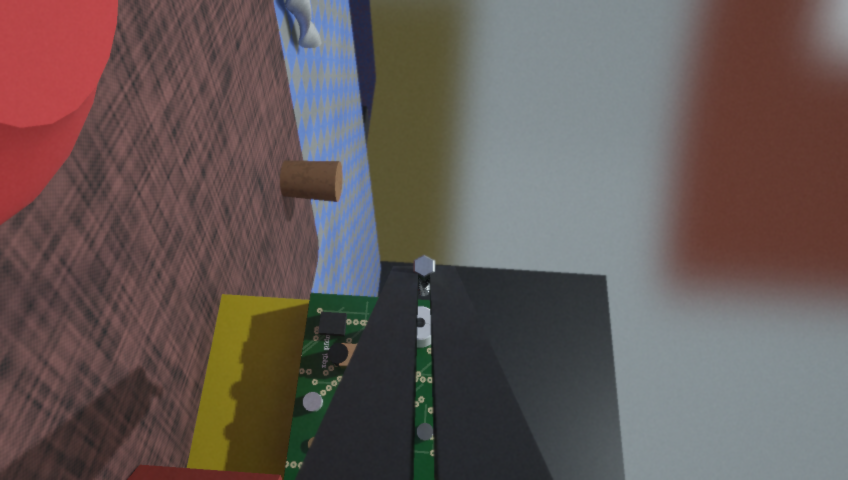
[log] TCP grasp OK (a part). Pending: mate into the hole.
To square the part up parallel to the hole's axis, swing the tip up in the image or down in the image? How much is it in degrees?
0°
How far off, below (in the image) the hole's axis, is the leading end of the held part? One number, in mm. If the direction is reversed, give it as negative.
2.1
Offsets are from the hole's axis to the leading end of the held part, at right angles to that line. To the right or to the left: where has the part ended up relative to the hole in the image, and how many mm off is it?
To the right, 1.2 mm
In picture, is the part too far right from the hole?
Yes
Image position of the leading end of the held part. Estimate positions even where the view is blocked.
[424, 290]
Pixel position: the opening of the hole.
[420, 322]
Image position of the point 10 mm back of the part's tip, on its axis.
[424, 278]
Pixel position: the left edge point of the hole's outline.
[414, 322]
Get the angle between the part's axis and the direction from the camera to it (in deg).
17
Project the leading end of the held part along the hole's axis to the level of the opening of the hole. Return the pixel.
[424, 329]
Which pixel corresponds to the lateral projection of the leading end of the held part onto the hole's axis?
[419, 282]
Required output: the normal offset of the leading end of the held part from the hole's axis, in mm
2.4
